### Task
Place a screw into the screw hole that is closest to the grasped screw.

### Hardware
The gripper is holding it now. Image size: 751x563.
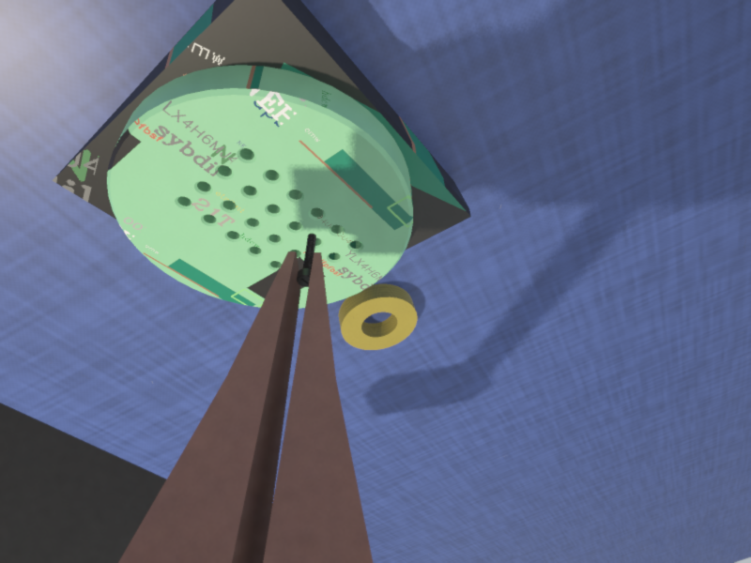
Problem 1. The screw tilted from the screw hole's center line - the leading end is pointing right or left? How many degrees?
right, 2°

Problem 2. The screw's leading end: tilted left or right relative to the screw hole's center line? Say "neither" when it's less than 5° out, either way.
neither

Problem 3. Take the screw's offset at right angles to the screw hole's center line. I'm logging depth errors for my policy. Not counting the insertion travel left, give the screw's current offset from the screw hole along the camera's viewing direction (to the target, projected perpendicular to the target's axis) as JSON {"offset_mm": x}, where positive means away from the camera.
{"offset_mm": -1}

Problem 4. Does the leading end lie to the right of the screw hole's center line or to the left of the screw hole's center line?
left
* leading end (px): (312, 236)
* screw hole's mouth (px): (316, 214)
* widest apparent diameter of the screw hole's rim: 13 px
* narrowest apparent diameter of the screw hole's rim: 9 px

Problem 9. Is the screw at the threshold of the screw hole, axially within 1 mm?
no
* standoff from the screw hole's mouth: 11 mm
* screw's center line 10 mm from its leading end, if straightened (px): (309, 259)
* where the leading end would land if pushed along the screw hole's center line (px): (314, 211)
